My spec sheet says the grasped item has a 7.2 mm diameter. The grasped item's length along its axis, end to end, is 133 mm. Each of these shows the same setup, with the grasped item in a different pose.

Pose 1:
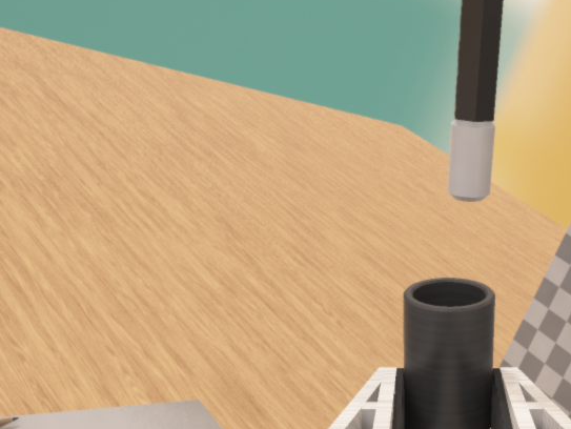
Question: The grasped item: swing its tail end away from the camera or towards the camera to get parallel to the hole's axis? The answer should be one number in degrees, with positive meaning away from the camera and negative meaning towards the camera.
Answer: +1
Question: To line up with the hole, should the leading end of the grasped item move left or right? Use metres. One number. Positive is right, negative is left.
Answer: -0.003
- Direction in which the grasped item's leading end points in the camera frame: [-0.05, 0.92, 0.38]

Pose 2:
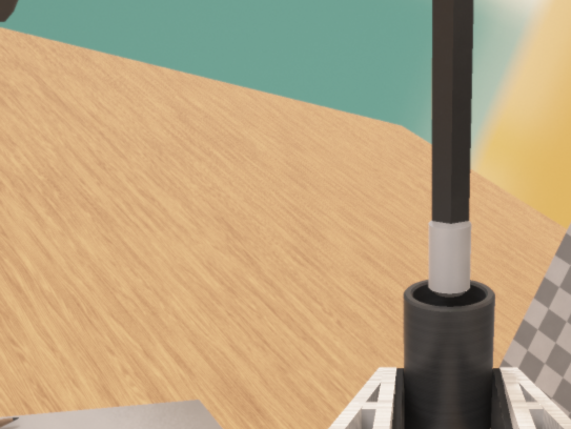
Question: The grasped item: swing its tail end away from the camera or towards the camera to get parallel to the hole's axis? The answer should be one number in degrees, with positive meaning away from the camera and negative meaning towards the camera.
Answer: 0
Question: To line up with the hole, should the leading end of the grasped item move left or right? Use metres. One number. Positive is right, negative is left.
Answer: 0.000
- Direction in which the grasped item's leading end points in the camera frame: [0.00, 0.93, 0.37]

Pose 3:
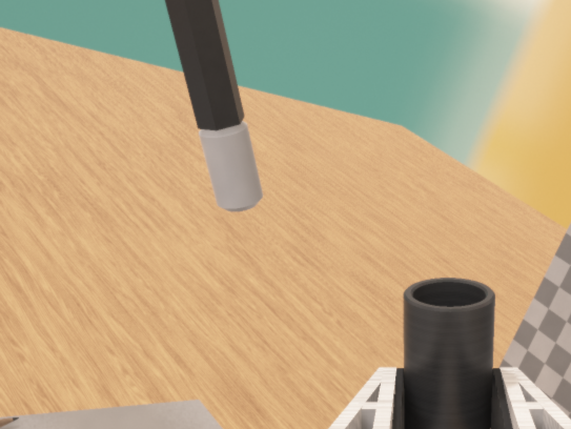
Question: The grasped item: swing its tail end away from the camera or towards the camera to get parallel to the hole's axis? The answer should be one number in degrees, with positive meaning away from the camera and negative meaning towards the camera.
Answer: +9
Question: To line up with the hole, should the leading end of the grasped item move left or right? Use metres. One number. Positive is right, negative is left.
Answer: +0.034
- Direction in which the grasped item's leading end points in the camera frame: [0.10, 0.85, 0.51]

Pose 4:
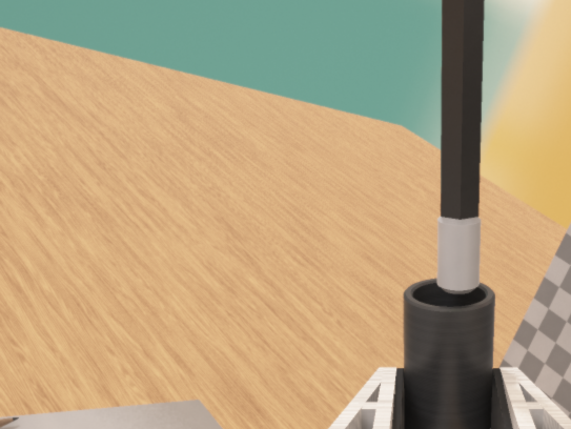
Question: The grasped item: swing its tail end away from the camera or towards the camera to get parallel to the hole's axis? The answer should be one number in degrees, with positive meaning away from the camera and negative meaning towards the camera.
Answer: 0
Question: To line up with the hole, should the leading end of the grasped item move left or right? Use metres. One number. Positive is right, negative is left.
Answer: -0.002
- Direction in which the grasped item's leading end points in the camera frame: [0.00, 0.93, 0.37]

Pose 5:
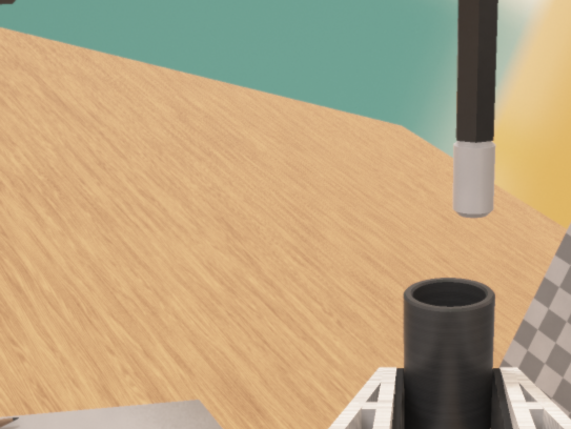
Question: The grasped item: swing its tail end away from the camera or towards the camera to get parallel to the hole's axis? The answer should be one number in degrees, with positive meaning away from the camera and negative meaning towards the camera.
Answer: 0
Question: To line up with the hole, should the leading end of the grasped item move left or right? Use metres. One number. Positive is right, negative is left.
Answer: -0.004
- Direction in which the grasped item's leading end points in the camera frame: [0.00, 0.93, 0.37]

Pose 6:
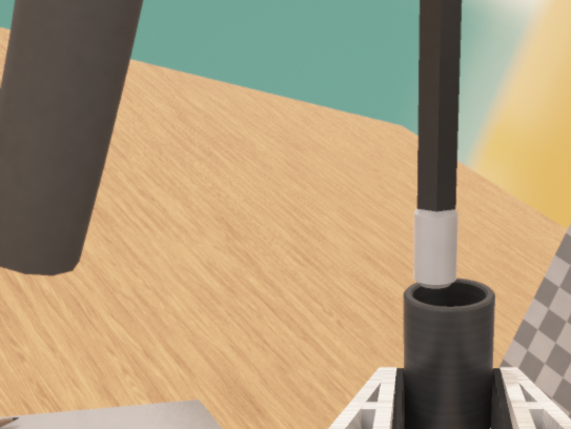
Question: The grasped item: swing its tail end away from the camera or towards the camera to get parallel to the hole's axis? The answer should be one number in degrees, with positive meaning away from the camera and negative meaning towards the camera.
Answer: -1
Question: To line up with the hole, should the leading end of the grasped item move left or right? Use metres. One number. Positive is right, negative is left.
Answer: +0.002
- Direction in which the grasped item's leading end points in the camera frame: [-0.01, 0.94, 0.35]

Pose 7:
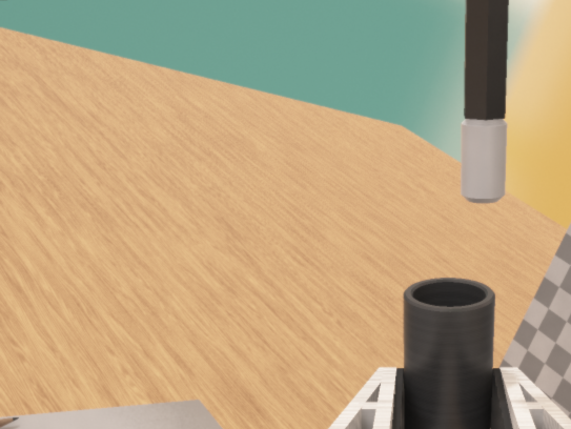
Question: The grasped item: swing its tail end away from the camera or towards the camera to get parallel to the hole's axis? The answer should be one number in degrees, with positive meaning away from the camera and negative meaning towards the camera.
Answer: -1
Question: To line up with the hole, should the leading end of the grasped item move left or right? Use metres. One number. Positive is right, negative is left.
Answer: -0.005
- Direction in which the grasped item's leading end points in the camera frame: [0.01, 0.94, 0.35]
